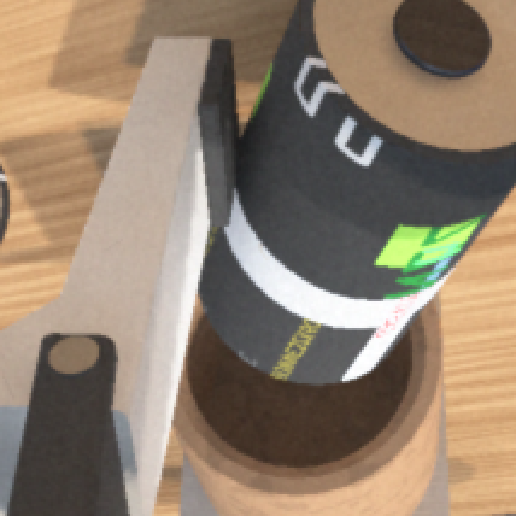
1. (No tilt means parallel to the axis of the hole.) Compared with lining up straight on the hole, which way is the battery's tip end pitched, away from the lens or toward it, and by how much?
Toward the lens, 2.1°
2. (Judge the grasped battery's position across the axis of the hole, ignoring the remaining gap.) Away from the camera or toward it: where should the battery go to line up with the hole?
Toward it
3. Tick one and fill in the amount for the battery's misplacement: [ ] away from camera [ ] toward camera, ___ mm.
Away from camera, 5.4 mm
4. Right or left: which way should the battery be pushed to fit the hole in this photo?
It should be pushed to the left.
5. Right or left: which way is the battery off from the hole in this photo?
It's off to the right.
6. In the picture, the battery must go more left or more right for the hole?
More left
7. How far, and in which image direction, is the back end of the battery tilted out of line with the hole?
19.0° to the right
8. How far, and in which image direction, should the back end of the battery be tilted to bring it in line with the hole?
19.0° to the left
